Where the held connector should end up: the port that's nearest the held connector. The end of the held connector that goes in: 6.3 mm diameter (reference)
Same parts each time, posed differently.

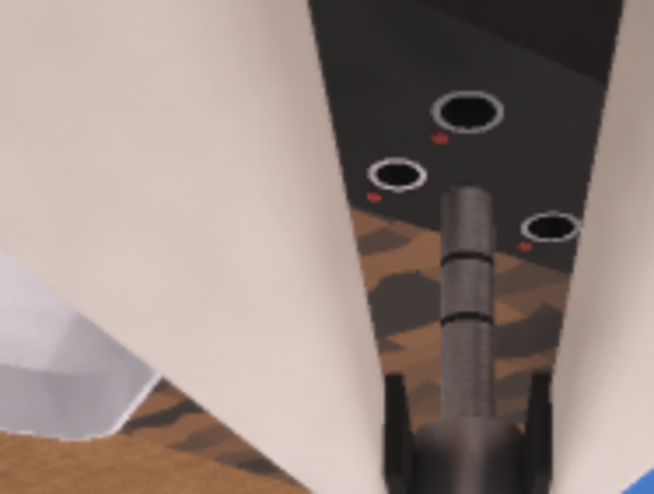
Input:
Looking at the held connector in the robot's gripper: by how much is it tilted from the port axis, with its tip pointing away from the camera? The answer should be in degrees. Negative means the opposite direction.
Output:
0

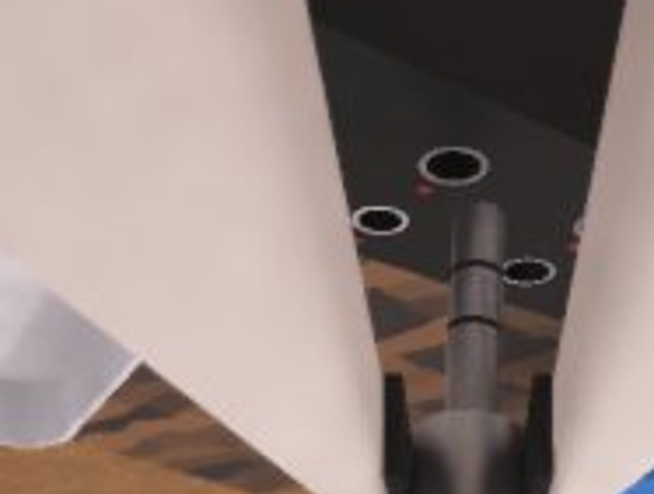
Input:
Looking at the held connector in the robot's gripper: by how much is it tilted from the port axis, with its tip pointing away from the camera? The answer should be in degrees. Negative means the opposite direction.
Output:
7

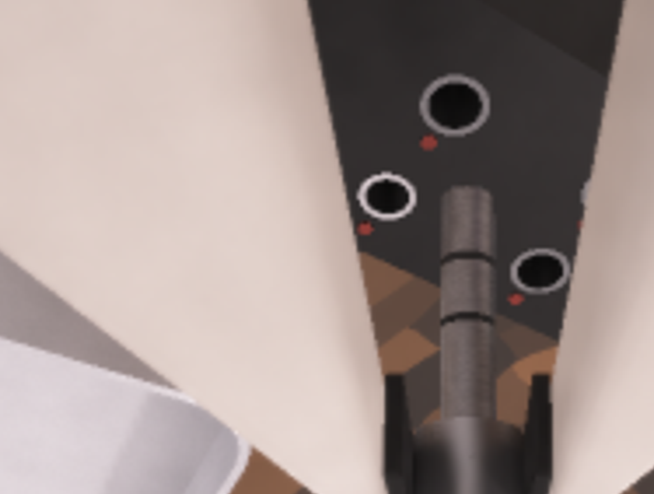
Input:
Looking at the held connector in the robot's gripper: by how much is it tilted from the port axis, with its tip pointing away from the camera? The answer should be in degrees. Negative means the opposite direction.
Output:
-20

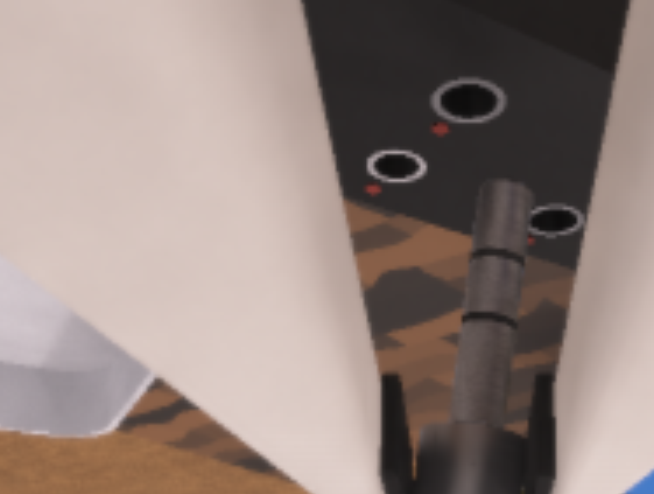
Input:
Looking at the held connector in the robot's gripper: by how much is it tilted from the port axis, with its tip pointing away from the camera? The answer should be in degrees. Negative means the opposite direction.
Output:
-4

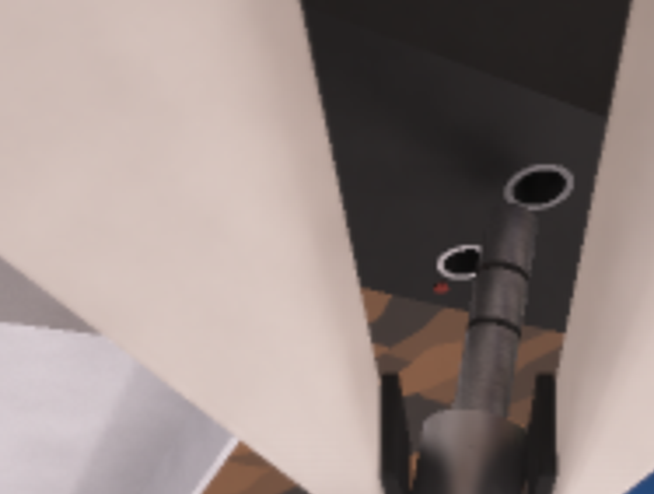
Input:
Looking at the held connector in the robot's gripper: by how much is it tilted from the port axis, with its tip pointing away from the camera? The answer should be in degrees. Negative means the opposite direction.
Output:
3

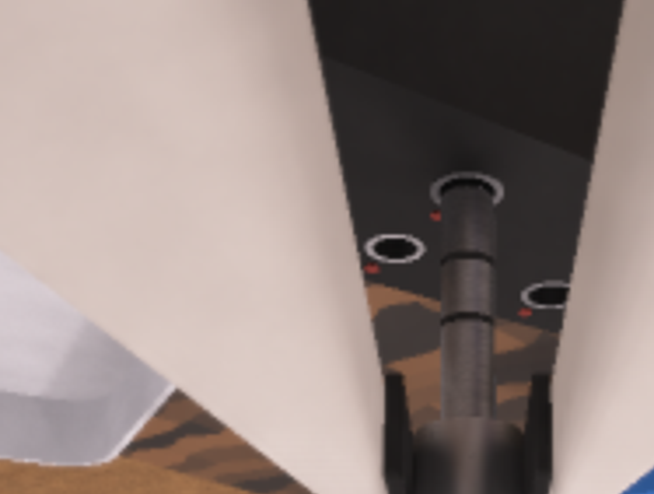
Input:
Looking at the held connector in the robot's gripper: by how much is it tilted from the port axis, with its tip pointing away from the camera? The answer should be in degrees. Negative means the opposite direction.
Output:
0

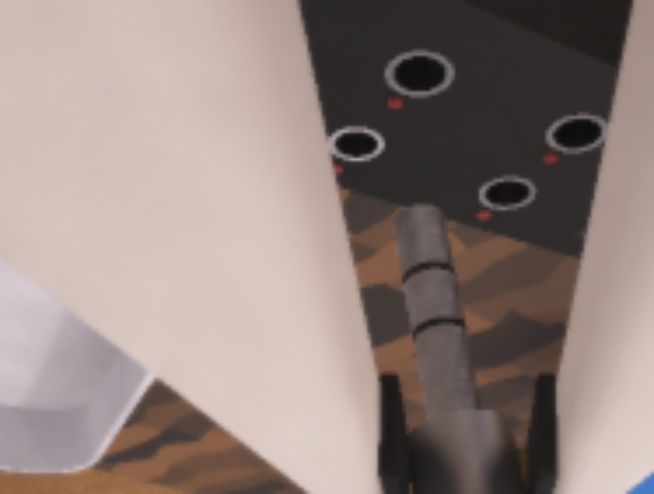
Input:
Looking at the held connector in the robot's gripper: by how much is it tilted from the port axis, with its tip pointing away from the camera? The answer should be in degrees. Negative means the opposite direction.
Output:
5

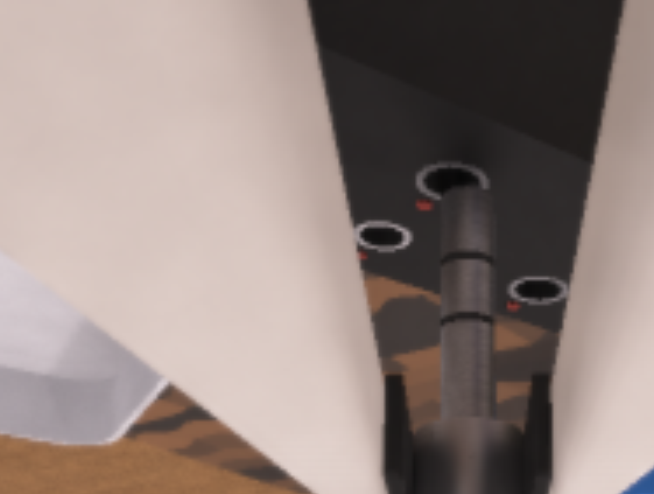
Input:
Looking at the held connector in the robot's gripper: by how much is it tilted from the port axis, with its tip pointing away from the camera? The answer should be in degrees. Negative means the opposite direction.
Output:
0
